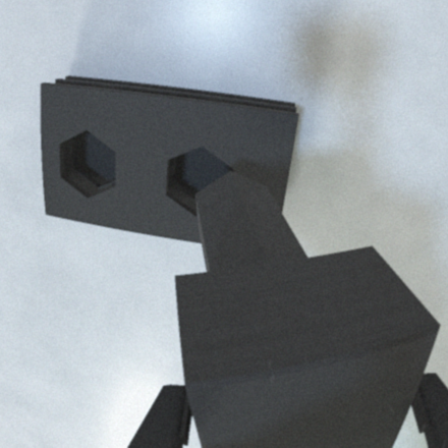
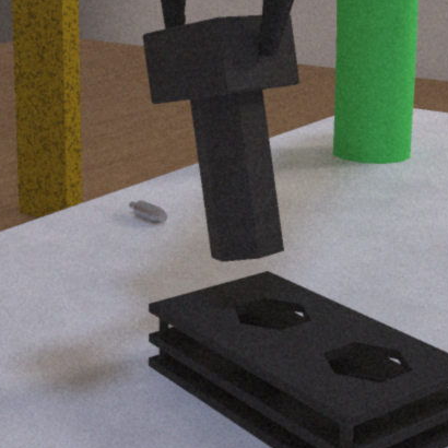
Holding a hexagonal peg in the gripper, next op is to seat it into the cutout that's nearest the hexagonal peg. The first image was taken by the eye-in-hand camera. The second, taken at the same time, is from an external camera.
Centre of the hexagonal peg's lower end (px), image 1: (232, 208)
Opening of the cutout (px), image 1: (198, 182)
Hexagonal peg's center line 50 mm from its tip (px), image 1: (255, 272)
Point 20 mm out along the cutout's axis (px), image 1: (191, 198)
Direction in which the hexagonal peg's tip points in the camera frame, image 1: [-0.23, -0.33, 0.91]
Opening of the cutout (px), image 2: (272, 313)
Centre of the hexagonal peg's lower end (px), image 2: (247, 254)
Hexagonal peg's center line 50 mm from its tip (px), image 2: (234, 155)
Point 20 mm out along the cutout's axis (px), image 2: (273, 275)
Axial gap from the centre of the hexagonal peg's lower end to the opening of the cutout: 24.8 mm
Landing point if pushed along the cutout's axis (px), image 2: (246, 300)
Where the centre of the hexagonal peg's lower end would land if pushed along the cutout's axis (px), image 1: (236, 188)
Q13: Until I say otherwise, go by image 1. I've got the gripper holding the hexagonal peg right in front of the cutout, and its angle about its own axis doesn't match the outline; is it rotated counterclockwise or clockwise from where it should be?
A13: It's rotated 9° counterclockwise from where it should be.
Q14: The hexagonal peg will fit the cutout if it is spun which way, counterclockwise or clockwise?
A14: clockwise
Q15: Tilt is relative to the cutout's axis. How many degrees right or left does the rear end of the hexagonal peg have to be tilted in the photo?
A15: 14° left.
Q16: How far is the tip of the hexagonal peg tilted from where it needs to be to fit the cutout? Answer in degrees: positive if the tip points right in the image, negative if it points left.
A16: -14°
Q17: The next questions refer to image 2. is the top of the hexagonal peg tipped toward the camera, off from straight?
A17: no
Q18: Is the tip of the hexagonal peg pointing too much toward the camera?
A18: Yes
